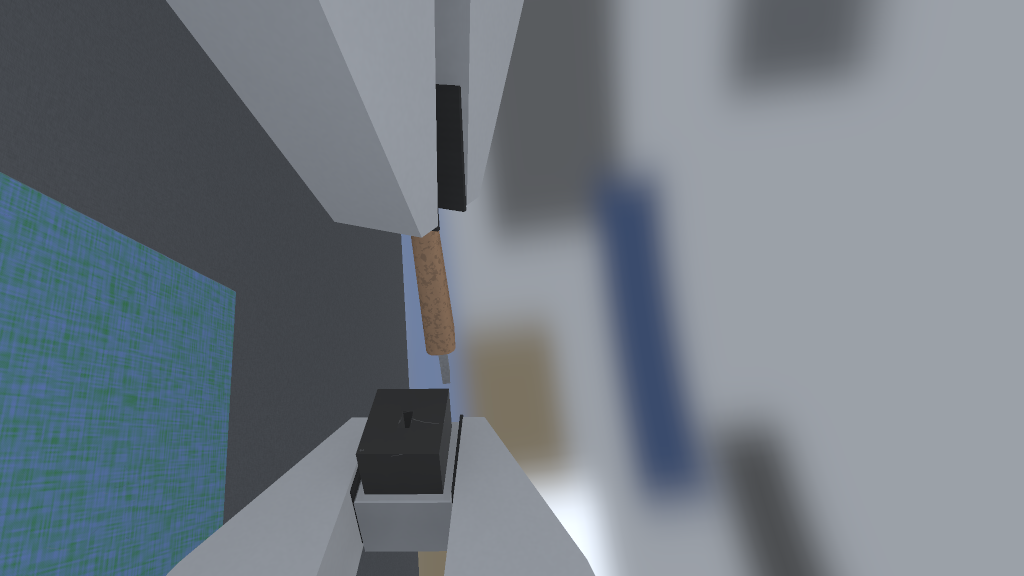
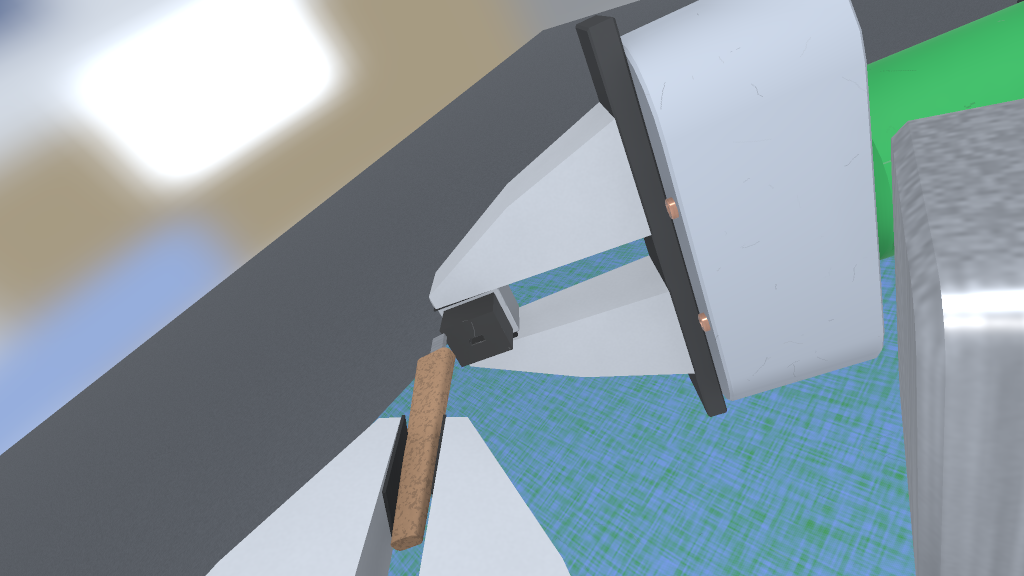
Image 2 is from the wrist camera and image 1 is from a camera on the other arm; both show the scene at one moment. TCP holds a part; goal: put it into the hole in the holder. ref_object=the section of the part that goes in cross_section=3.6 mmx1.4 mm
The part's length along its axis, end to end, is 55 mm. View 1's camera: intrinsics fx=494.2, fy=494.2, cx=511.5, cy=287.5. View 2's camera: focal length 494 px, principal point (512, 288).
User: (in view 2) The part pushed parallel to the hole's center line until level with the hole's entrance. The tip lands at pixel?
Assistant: (441, 330)

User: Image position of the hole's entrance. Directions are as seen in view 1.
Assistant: (405, 418)

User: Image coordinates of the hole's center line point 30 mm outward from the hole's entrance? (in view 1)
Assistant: (384, 266)

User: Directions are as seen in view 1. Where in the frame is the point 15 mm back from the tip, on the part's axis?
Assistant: (436, 309)

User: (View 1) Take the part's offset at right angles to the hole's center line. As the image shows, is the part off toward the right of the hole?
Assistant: Yes

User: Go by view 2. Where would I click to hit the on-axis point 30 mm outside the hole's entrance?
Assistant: (469, 421)

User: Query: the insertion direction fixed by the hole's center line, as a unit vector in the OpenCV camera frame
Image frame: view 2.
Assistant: [-0.01, -0.50, 0.87]

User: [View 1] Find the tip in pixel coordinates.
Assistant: (446, 377)

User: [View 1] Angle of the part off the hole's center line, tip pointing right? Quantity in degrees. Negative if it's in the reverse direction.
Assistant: 3

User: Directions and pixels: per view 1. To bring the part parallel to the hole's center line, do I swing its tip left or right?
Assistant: Left

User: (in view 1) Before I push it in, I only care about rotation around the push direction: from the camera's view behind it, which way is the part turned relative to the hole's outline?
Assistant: Counterclockwise

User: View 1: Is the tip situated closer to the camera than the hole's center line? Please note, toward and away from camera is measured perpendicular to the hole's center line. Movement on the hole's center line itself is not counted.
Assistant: No

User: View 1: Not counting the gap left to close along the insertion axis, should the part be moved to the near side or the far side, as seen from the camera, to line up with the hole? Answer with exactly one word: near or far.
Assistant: near

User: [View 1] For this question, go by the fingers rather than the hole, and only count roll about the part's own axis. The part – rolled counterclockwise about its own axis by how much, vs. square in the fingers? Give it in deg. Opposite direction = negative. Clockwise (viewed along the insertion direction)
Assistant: 30

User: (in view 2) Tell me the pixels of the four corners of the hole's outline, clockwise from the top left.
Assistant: (468, 340), (482, 335), (485, 340), (471, 345)

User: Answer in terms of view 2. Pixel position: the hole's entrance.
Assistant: (476, 340)

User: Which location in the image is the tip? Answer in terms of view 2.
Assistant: (440, 337)

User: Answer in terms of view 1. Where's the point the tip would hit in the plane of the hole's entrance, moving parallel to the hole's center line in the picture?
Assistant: (447, 390)

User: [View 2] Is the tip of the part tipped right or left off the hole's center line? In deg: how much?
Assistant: 1 degree left

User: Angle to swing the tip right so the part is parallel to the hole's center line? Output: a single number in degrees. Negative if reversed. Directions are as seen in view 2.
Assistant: 1

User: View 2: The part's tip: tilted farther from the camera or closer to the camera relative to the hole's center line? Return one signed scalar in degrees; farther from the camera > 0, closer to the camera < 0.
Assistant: -3

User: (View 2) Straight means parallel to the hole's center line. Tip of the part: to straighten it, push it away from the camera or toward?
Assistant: Away

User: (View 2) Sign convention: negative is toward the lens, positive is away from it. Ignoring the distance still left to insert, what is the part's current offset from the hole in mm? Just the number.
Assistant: -1
